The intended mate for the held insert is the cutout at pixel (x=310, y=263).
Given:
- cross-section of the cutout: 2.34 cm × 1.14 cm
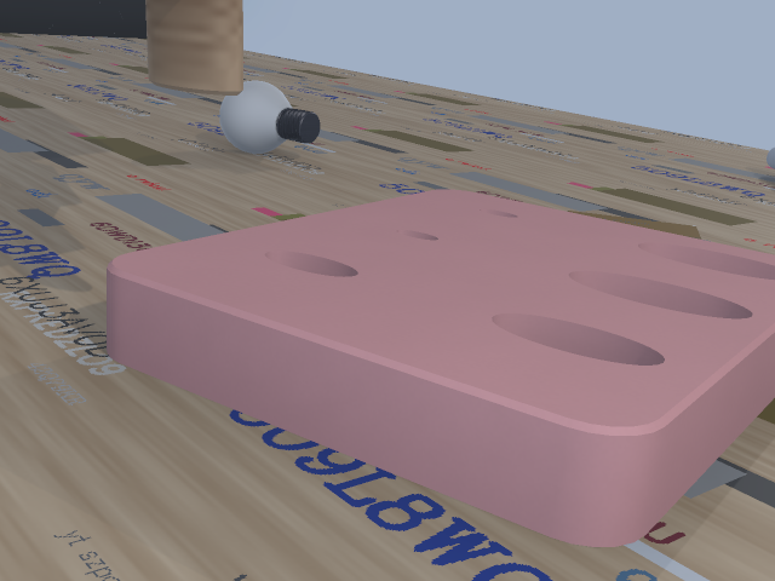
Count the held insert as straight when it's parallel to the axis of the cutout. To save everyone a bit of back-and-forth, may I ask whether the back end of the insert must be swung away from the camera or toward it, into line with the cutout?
Away
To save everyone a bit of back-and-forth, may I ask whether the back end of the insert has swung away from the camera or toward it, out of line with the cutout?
Toward
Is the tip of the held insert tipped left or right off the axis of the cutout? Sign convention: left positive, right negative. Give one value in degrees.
-3
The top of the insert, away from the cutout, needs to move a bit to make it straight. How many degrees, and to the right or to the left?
3° to the right
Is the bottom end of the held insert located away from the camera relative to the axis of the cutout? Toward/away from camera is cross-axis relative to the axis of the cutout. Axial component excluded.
no
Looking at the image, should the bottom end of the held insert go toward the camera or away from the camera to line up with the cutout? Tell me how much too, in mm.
24 mm away
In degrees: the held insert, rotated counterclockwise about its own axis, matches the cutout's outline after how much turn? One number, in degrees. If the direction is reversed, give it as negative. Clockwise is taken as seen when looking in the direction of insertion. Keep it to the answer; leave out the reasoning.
-3
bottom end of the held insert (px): [195, 88]
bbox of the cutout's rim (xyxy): [265, 251, 357, 276]
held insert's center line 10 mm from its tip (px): [193, 29]
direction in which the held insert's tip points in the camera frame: [-0.05, 0.94, 0.33]
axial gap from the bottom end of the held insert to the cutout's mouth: 37 mm
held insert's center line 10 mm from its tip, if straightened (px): [196, 29]
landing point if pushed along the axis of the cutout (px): [190, 293]
